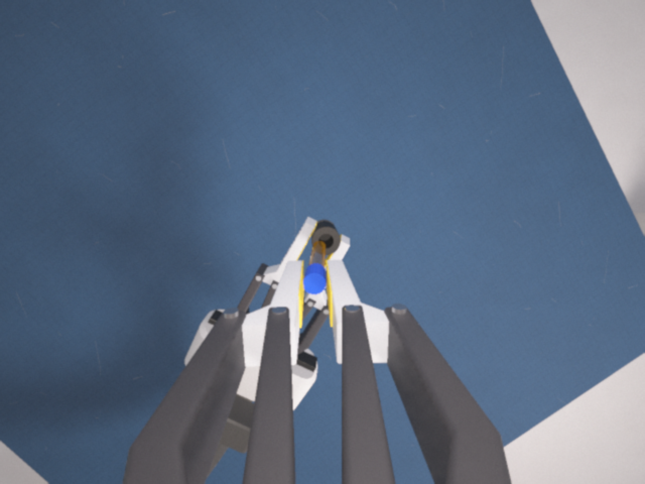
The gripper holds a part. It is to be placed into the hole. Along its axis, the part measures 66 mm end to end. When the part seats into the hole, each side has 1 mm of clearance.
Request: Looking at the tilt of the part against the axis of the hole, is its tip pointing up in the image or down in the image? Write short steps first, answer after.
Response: Tip at (319, 246)
50 mm back along its center line: (316, 272)
If it were straight, that would be at (321, 267)
The difference has a component of 4.8 px down in the image
At about 1.77 px/mm, that's 4.8 / 1.77 = 2.7 mm
Its back end leans asin(2.7 / 50) = 3° that way, so its tip points up in the image
Final answer: Up

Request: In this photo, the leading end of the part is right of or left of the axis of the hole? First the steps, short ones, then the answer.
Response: Tip at (319, 246), hole at (326, 241)
Gap along the axis ≈ 10.6 mm
Pushed straight in, it lands at (318, 243)
Its miss has a component of 7.3 px left
Scale that way ≈ 1.35 px/mm
Offset = 7.3 / 1.35 = 5.4 mm
Final answer: Left

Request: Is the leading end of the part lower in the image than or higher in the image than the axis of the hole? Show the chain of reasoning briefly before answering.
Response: Tip at (319, 246), hole at (326, 241)
Gap along the axis ≈ 10.6 mm
Pushed straight in, it lands at (318, 243)
Its miss has a component of 2.3 px down in the image
Scale that way ≈ 1.32 px/mm
Offset = 2.3 / 1.32 = 1.7 mm
Final answer: Lower

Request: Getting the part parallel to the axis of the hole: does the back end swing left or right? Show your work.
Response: Tip at (319, 246)
50 mm back along its center line: (316, 272)
If it were straight, that would be at (321, 267)
The difference has a component of 5.4 px left
At about 1.84 px/mm, that's 5.4 / 1.84 = 2.9 mm
Its back end leans asin(2.9 / 50) = 3° that way, so its tip points right
Final answer: Right
